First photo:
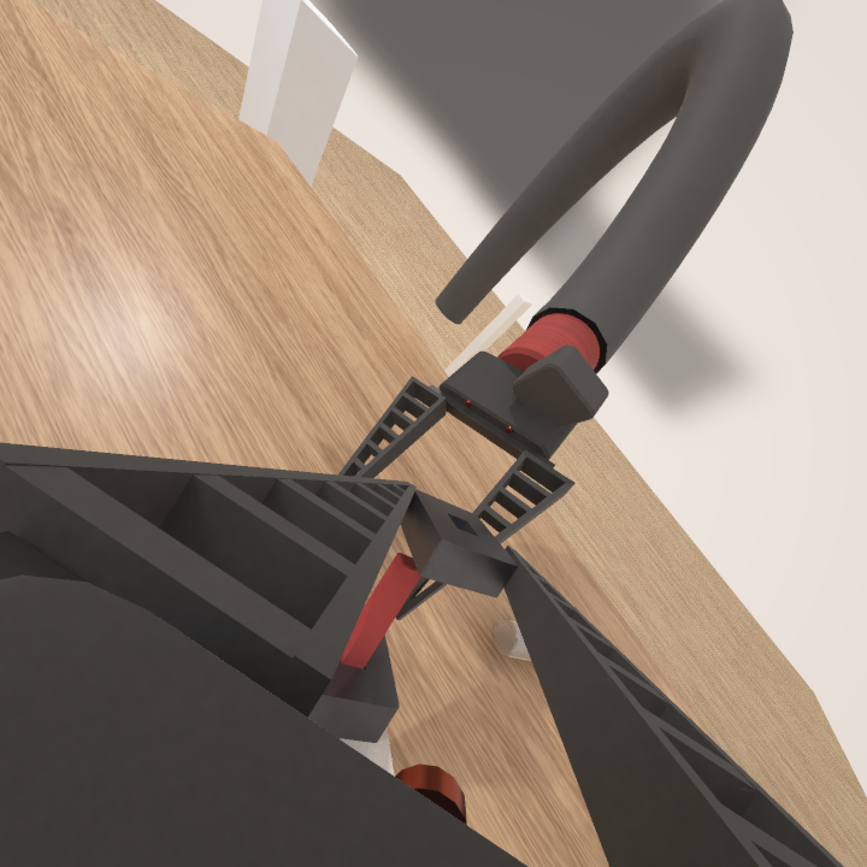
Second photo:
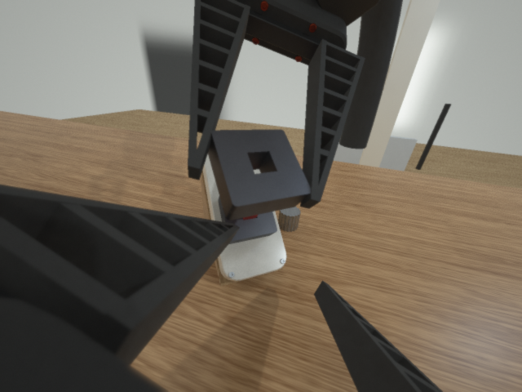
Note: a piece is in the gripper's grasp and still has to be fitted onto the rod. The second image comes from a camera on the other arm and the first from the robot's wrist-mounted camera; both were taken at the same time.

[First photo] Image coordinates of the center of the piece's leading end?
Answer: (444, 554)
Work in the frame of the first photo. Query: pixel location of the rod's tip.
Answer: (410, 561)
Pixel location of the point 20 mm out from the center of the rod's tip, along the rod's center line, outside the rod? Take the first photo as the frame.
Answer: (436, 521)
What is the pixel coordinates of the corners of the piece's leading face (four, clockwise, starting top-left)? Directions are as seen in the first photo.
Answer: (396, 516), (460, 539), (499, 599), (419, 576)
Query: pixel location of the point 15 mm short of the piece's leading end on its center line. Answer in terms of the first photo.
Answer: (462, 525)
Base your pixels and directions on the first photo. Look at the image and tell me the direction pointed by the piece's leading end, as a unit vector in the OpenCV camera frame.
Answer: [-0.51, 0.86, 0.10]
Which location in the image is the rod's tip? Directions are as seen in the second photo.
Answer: (267, 188)
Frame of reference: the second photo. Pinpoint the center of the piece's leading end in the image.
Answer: (252, 179)
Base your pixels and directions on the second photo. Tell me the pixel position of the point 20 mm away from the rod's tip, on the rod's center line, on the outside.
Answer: (279, 172)
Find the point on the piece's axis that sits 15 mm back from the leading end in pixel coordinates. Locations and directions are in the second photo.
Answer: (262, 162)
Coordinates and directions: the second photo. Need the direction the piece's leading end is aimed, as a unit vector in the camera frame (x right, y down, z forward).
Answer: [-0.32, 0.45, 0.83]
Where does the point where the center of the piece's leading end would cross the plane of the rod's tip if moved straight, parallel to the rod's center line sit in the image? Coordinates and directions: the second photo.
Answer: (248, 186)
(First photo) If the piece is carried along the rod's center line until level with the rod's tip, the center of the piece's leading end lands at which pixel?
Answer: (432, 573)
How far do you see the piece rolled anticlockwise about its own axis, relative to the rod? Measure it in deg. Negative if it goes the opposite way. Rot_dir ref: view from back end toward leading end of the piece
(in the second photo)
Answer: 3
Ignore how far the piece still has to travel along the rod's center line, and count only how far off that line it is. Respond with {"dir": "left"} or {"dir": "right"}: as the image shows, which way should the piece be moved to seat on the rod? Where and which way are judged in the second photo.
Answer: {"dir": "right"}
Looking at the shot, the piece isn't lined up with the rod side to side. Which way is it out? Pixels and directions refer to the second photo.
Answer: Left
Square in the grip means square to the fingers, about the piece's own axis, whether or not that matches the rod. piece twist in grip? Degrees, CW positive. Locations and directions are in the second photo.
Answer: -26°
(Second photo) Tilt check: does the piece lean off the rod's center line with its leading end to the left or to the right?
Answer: Left
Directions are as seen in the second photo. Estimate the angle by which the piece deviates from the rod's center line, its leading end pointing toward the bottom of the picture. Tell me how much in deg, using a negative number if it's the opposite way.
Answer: 6
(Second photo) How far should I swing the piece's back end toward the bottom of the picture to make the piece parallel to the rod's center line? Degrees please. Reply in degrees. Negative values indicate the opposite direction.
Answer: 6
